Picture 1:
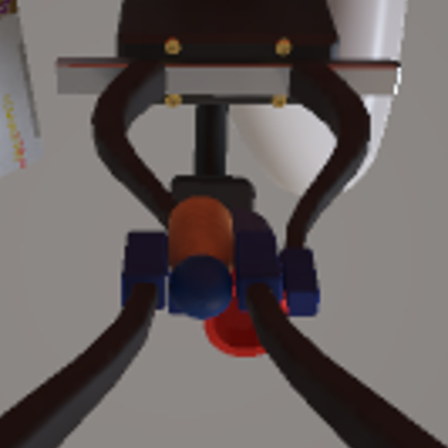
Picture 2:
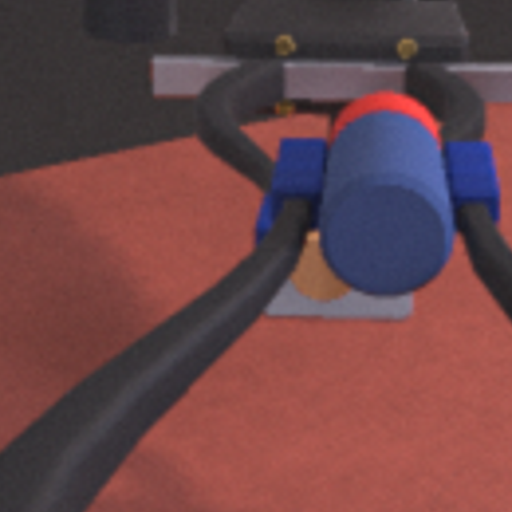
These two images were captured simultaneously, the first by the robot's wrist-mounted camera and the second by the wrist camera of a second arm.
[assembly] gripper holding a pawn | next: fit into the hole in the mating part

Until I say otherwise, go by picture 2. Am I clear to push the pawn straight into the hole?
No. Shift the pawn 8.8 mm right and 23.6 mm to the near side. Then push it straight in.
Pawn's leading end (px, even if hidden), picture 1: [200, 224]
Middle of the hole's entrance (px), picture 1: [245, 322]
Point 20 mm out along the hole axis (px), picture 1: [251, 379]
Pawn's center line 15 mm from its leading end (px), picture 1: [201, 262]
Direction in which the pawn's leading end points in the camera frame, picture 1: [0.01, -0.47, 0.88]
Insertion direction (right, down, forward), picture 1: [0.01, -0.47, 0.88]
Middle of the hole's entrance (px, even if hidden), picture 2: [384, 145]
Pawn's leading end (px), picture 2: [323, 269]
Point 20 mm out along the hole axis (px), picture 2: [383, 108]
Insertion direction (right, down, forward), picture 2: [0.01, 0.32, -0.95]
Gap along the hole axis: 2.4 mm
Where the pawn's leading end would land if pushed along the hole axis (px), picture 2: [323, 275]
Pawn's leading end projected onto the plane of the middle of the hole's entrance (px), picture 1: [200, 219]
